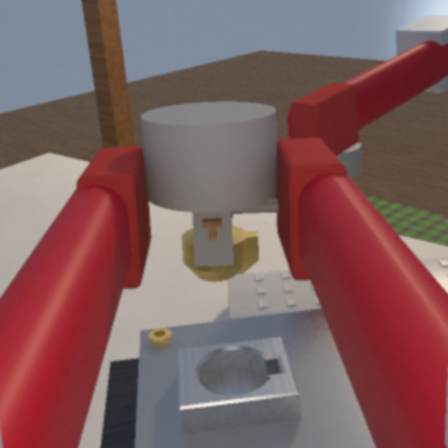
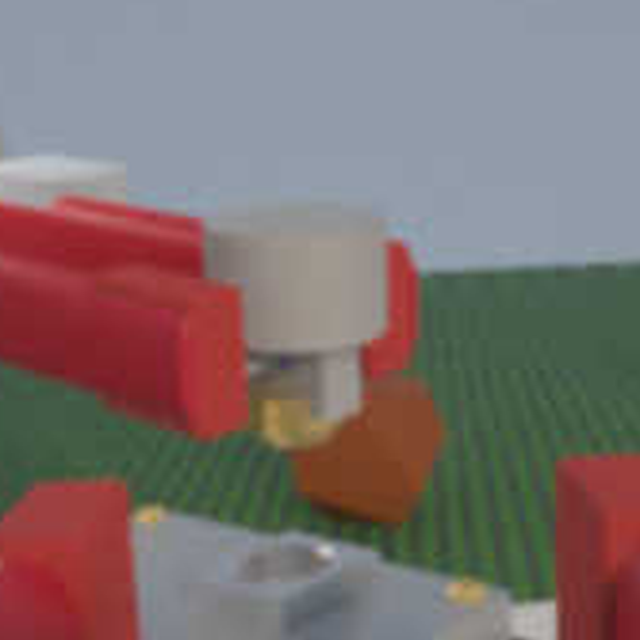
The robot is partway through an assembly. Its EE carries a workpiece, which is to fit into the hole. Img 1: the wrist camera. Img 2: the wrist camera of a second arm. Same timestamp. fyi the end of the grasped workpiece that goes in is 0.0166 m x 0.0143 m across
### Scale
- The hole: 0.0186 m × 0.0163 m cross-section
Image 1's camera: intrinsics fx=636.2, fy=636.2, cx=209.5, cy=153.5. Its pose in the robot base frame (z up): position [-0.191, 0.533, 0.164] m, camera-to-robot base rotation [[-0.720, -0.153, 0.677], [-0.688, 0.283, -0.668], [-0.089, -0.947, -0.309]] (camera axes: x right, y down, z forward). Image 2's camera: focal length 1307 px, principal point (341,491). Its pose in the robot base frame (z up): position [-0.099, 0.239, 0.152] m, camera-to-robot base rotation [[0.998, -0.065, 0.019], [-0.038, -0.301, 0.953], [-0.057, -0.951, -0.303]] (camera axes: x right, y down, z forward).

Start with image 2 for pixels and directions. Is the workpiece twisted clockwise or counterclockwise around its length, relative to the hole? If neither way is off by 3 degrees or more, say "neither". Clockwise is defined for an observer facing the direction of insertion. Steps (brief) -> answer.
Across its tip, its midline runs from (279,446) to (323,429)
Matched to the hole, that would run from (281,446) to (321,429)
So it's rolled about 5° clockwise
Final answer: clockwise
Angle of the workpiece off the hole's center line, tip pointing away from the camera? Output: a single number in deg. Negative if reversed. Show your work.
If it were straight, the workpiece would be seen about 75° from end-on
It's seen about 70° from end-on
Its rear end leans 75 - 70 = 5° closer to the camera, so its tip points farther from the camera
Final answer: 5
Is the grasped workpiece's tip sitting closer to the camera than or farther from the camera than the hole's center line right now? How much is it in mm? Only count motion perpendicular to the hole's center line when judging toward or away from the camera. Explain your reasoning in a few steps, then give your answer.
Image 2: tip at (302,437), hole at (285,561)
Image 1: tip at (216,273), hole at (233,369)
Let g be the gap along the axis, d the offset away from image 2's camera, and s the offset to the right in image 2
s ≈ 4.3 mm
In image 2 it looks 20.2 mm out along the axis: 0.94 g + 0.35 d = 20.2
In image 1 it looks 20.2 mm out along the axis: 0.8 g - 0.43 d + 0.42 s = 20.2
Solving: g = 22.1 mm, d = -1.7 mm
Final answer: 1.7 mm closer
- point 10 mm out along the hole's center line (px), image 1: (230,330)
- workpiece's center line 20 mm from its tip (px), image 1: (211,185)
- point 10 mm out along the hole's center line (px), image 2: (281,506)
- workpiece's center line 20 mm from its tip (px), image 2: (297,319)
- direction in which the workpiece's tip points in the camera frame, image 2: [0.02, 0.92, 0.39]
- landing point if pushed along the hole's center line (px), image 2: (310,563)
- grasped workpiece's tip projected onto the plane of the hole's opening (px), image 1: (224,358)
